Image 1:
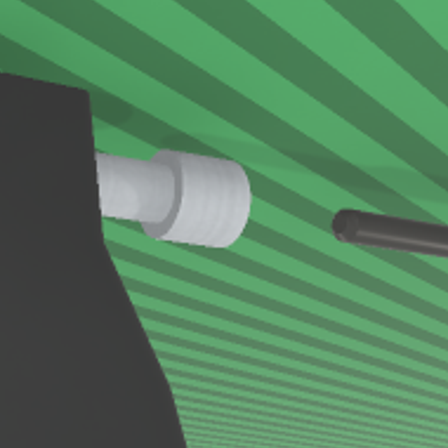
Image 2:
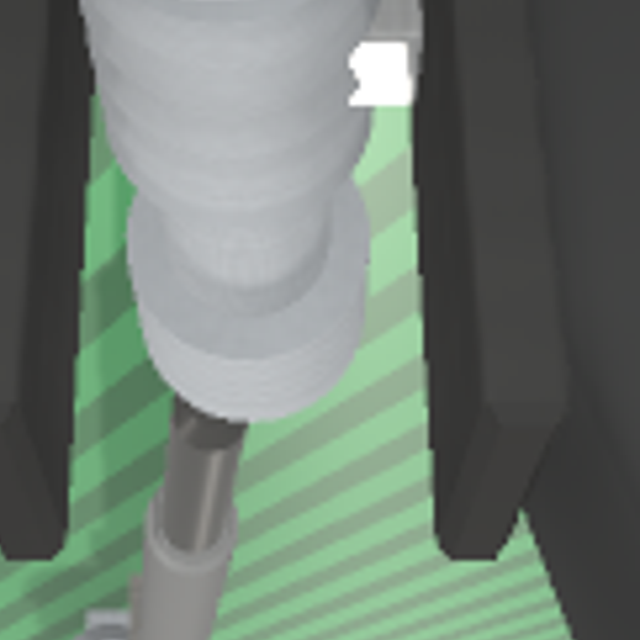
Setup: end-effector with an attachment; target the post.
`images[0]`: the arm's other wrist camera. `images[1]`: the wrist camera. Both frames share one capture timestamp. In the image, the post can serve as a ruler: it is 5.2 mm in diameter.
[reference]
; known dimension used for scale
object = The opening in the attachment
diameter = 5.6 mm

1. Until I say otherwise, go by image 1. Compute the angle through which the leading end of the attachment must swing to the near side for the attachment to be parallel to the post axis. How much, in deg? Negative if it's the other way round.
-5

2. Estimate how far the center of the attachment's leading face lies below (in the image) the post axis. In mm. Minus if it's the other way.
0

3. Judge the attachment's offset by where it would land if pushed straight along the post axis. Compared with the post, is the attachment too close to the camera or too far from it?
Too close
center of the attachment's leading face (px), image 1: (225, 204)
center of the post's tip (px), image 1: (339, 224)
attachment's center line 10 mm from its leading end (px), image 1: (160, 193)
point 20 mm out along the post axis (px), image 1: (230, 206)
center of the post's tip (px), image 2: (211, 404)
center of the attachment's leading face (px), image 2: (252, 306)
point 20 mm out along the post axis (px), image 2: (227, 309)
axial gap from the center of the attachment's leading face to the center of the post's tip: 22 mm
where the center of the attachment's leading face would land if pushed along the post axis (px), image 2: (231, 411)
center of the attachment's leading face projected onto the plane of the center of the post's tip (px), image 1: (346, 223)
